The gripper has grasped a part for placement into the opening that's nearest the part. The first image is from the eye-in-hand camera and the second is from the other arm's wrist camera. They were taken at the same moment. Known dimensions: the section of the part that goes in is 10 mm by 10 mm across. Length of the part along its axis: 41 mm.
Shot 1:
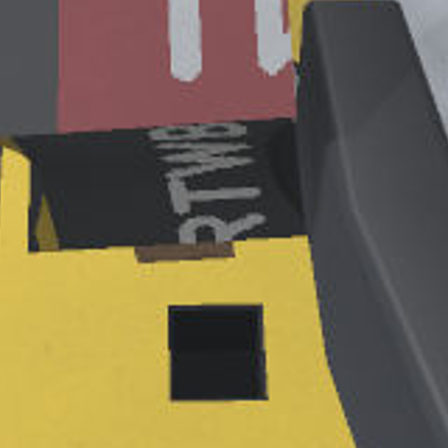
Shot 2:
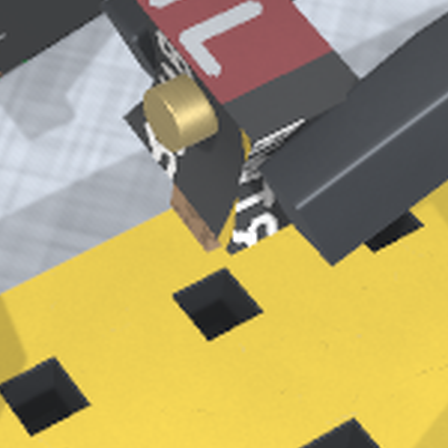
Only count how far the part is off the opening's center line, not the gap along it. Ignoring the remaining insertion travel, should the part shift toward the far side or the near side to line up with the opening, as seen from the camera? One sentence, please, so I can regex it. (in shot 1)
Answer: It should shift toward the near side.
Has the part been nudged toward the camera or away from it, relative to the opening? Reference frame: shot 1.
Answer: Away from it
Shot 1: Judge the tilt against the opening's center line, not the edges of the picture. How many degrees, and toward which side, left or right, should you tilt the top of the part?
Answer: 6 degrees, right
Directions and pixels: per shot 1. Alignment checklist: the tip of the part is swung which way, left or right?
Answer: right
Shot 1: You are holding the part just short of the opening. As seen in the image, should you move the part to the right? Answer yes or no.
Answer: Yes
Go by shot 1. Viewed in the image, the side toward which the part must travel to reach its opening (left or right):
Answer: Right
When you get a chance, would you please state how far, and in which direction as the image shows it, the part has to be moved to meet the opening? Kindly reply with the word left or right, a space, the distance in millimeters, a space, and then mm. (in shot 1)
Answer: right 3 mm
